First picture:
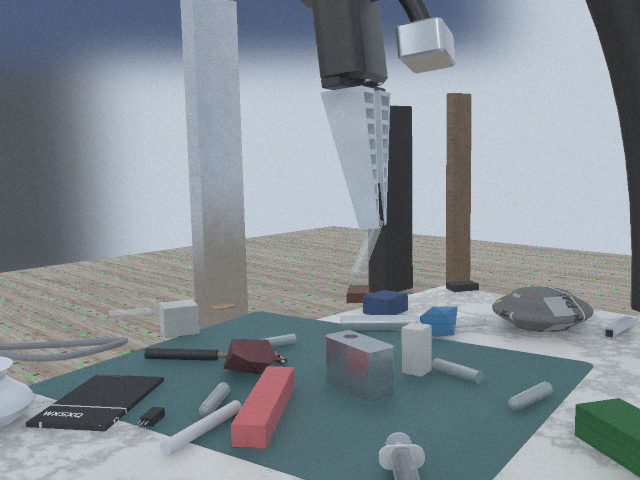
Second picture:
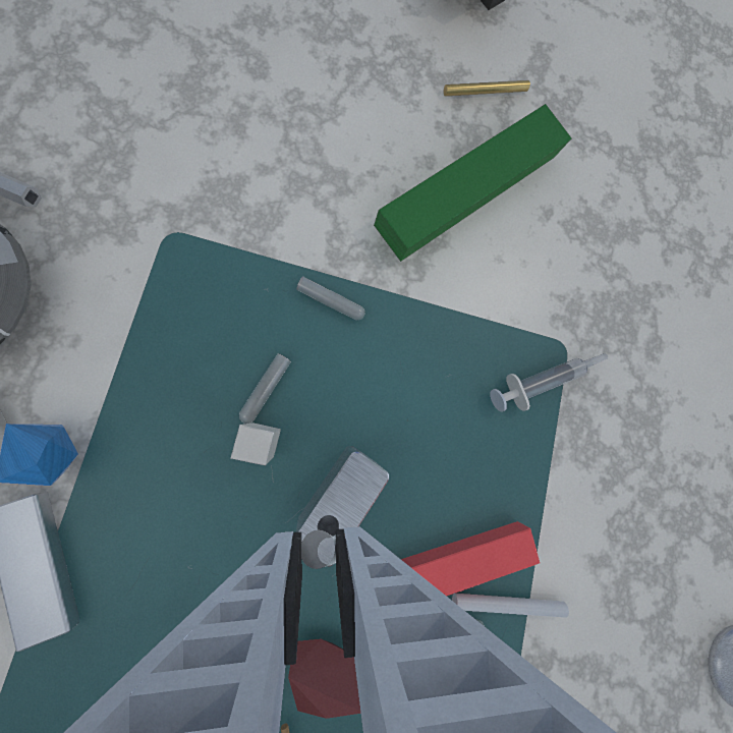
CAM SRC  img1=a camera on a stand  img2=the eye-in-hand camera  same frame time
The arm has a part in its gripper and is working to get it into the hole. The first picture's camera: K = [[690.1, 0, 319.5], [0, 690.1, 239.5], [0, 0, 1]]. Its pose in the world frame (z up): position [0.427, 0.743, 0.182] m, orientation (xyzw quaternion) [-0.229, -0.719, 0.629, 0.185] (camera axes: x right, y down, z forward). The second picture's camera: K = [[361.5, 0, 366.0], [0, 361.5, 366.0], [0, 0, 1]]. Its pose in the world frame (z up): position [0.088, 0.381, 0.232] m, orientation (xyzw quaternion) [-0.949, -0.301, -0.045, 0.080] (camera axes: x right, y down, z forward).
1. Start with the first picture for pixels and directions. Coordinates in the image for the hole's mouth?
[350, 336]
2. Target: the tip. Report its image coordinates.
[355, 277]
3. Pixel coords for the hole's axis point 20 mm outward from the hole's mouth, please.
[350, 310]
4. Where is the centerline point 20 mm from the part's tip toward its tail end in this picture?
[365, 252]
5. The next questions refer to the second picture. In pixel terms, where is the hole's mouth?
[328, 526]
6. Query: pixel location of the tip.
[330, 550]
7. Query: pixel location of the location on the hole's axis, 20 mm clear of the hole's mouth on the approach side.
[329, 540]
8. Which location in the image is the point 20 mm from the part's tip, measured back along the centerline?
[325, 550]
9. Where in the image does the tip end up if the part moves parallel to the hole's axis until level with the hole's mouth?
[327, 517]
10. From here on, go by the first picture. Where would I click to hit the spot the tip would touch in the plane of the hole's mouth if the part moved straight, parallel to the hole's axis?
[356, 336]
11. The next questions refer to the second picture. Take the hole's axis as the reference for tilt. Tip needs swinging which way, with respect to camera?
Toward the camera.
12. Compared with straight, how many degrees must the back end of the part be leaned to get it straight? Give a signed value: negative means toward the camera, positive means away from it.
+21.0°
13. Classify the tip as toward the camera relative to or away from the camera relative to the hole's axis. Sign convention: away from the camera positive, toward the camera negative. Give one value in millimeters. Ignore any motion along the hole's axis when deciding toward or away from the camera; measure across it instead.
-4
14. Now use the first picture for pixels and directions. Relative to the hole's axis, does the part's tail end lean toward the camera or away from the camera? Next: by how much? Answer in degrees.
0.2° toward
